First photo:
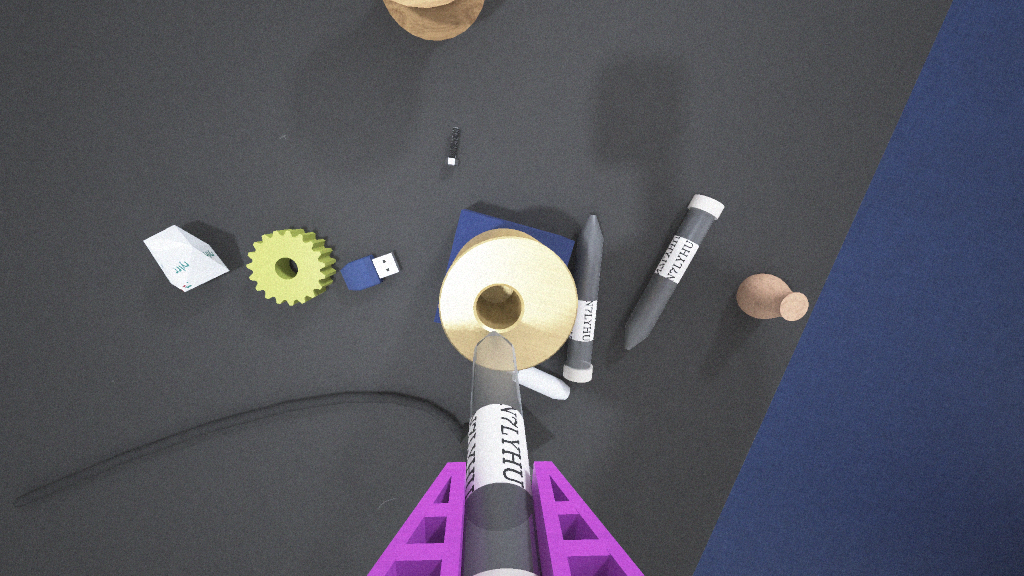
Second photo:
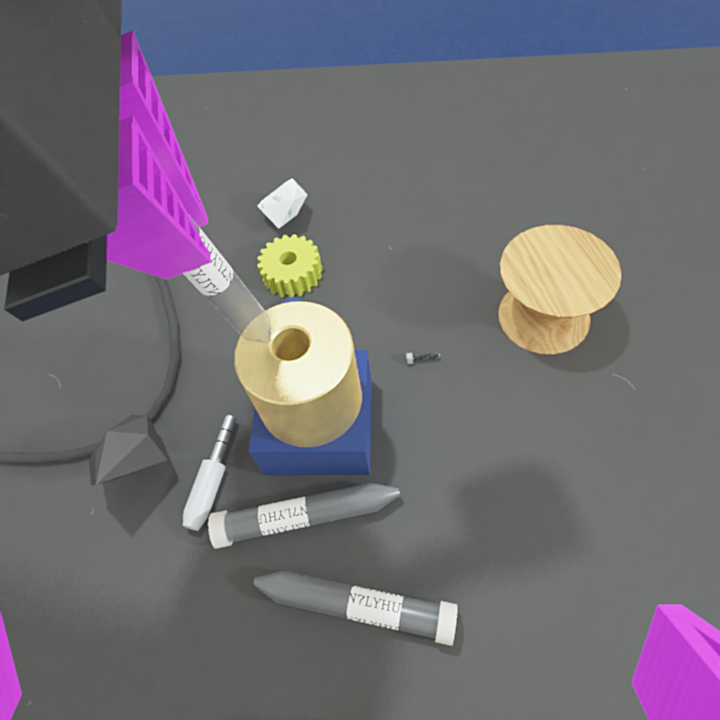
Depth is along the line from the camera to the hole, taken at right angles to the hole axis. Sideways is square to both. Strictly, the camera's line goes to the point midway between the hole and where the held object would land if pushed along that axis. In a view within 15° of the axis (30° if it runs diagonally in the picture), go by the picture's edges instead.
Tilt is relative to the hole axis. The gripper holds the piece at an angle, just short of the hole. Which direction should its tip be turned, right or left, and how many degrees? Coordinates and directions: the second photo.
Left, 11 degrees
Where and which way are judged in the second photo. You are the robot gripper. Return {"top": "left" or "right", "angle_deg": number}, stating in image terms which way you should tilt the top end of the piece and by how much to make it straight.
{"top": "right", "angle_deg": 11}
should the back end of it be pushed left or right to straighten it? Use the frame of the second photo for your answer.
right
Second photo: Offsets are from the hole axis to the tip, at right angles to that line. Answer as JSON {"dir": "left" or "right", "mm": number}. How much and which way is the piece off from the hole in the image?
{"dir": "left", "mm": 9.3}
